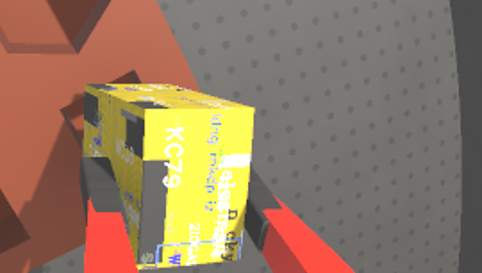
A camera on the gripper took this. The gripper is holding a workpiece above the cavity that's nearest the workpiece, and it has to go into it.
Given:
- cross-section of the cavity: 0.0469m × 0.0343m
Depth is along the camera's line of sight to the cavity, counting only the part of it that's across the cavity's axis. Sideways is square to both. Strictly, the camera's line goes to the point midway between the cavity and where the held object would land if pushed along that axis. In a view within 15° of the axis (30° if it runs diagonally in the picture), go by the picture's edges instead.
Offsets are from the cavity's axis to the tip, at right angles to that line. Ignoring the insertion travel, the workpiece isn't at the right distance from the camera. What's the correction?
Move it farther from the camera.
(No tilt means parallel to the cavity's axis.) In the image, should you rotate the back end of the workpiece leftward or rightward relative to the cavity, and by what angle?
Leftward, 9°
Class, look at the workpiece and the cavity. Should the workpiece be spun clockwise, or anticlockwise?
anticlockwise
